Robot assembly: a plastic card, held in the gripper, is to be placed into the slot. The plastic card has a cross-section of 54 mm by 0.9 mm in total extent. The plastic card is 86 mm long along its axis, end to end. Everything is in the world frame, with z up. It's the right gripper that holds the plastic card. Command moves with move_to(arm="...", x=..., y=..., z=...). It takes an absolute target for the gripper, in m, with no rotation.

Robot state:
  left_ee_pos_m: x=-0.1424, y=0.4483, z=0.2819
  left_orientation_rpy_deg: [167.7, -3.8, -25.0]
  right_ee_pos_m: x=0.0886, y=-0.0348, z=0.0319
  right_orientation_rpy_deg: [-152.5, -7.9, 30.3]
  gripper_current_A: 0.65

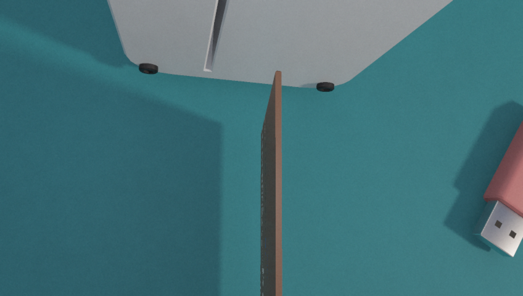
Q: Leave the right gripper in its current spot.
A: move_to(arm="right", x=0.0886, y=-0.0348, z=0.0319)
